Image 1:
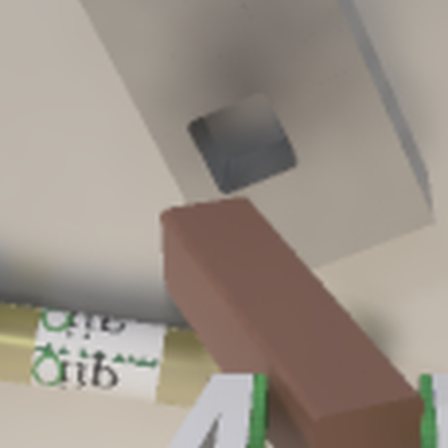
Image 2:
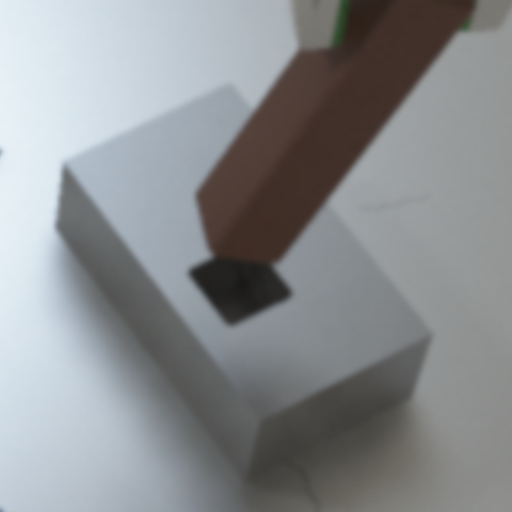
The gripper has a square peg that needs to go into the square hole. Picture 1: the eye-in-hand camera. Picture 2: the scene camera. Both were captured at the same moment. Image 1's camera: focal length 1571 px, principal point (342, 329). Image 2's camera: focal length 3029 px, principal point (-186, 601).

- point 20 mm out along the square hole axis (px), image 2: (256, 208)
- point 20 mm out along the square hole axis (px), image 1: (238, 205)
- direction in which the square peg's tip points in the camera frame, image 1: [-0.37, -0.44, 0.82]
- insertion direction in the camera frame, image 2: [-0.01, 0.48, 0.87]

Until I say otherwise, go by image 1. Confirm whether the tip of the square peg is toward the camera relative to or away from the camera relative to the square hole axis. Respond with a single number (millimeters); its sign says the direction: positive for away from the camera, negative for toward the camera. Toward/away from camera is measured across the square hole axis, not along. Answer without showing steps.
5.3

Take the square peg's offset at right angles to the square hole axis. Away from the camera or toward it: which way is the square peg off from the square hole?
away
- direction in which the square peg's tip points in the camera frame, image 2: [-0.35, 0.52, 0.78]
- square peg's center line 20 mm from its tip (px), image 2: (299, 143)

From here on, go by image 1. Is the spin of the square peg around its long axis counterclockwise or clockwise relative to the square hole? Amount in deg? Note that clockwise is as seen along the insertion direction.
clockwise, 23.0 deg

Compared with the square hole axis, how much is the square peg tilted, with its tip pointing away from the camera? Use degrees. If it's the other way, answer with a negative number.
5.2

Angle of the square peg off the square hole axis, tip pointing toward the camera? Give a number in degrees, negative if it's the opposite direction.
-5.2
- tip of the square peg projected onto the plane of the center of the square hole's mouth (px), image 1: (215, 175)

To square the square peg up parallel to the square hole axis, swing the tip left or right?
right

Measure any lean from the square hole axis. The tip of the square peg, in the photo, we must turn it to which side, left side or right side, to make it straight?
right
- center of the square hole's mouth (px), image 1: (243, 144)
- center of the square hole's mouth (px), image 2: (240, 283)
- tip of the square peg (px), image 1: (207, 244)
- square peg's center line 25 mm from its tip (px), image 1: (268, 324)
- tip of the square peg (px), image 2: (237, 227)
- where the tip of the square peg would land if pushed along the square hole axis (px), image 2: (219, 310)
